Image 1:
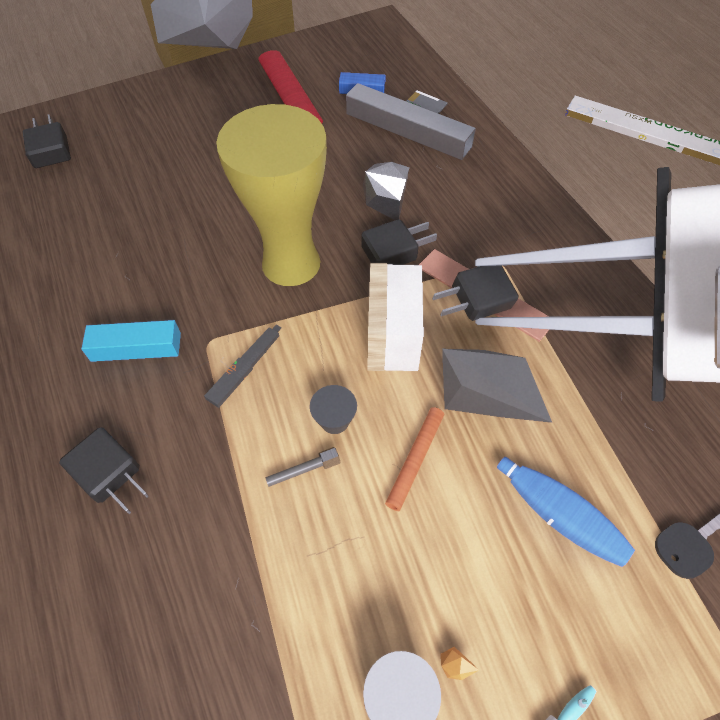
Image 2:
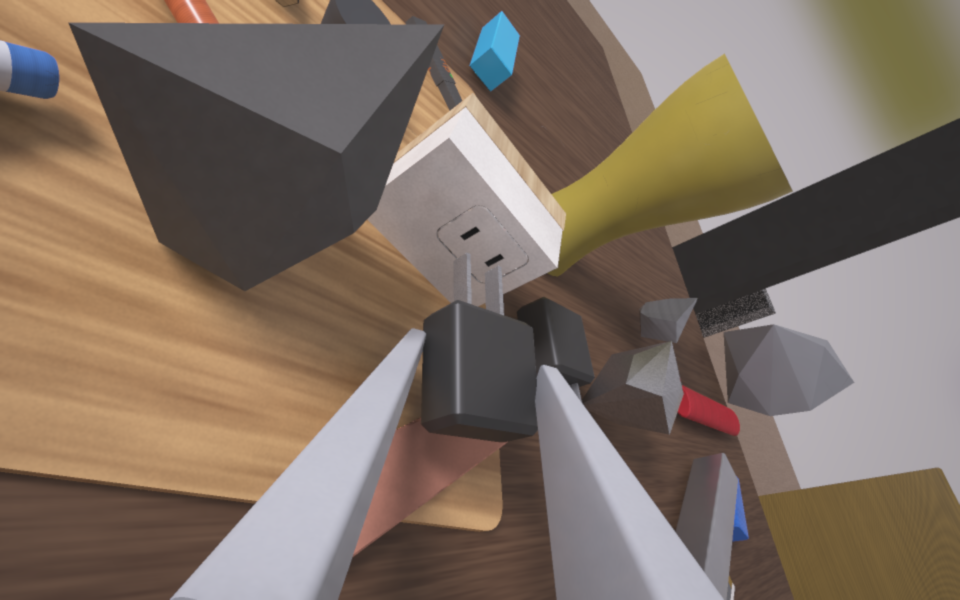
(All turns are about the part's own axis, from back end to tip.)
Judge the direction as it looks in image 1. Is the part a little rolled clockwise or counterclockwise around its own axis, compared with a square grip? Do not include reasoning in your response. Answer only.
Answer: Counterclockwise
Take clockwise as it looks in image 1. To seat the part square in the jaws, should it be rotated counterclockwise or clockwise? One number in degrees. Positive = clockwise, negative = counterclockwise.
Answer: +30.8
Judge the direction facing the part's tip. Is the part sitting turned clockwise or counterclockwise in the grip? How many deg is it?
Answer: Counterclockwise, 30.8°
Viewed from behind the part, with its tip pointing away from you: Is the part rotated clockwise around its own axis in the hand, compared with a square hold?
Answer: Yes
